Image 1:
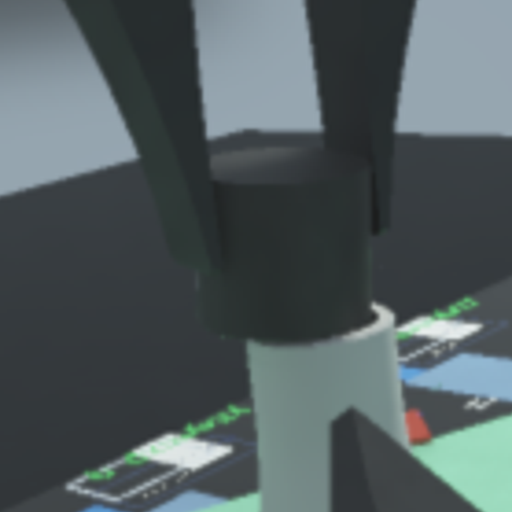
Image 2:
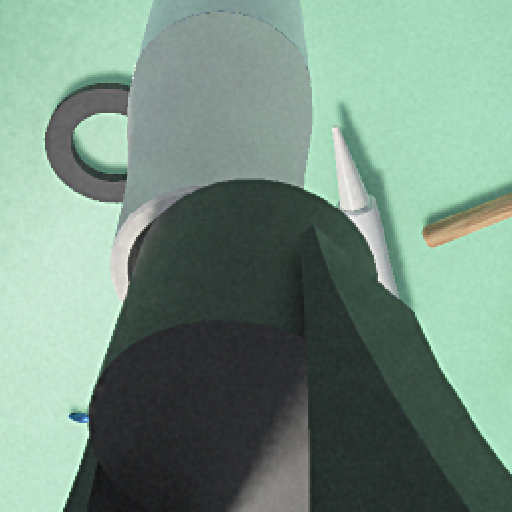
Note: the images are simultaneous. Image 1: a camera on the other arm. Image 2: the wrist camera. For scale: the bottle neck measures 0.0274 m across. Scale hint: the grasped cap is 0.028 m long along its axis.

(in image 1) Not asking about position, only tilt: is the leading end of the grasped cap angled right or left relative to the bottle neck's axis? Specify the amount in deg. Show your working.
Leading end at (285, 314)
20 mm back along its center line: (281, 209)
If it were straight, that would be at (272, 209)
The difference has a component of 9.3 px right
At about 5.52 px/mm, that's 9.3 / 5.52 = 1.7 mm
Its back end leans asin(1.7 / 20) = 5° that way, so its leading end points left
Answer: 5° left
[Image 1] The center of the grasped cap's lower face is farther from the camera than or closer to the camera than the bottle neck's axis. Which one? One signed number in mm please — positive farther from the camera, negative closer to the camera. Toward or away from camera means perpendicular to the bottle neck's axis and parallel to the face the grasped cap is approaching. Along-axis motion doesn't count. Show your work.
Image 1: leading end at (285, 314), bottle neck at (319, 322)
Image 2: leading end at (256, 280), bottle neck at (210, 272)
Let g be the gap along the axis, d the offset away from image 1's camera, and s the offset to the right in image 1
s ≈ -6.0 mm
In image 1 it looks 2.1 mm out along the axis: 0.96 g + 0.27 d = 2.1
In image 2 it looks 0.6 mm out along the axis: 0.6 g + 0.74 d + 0.3 s = 0.6
Solving: g = 1.7 mm, d = 1.9 mm
Answer: 1.9
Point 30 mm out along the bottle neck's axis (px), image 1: (300, 161)
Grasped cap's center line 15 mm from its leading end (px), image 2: (246, 355)
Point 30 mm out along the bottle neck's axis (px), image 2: (199, 441)
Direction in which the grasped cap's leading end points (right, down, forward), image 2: [0.09, -0.47, 0.88]
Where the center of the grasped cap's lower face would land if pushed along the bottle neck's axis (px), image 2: (256, 273)
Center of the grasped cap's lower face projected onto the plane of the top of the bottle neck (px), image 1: (286, 323)
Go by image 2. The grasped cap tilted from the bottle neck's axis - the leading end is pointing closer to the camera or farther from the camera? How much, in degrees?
0°
